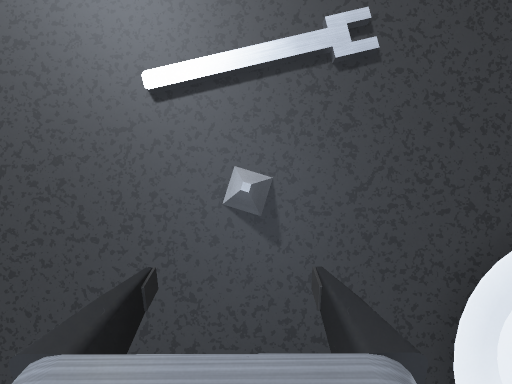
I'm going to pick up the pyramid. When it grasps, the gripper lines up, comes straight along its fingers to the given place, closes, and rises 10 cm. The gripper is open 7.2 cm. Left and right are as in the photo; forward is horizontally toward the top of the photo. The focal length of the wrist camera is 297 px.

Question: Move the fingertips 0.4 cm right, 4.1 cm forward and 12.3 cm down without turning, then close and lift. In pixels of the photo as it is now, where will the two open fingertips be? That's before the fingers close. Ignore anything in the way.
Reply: [208, 198] and [289, 198]

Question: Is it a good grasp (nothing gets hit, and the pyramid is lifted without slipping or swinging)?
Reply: Yes.
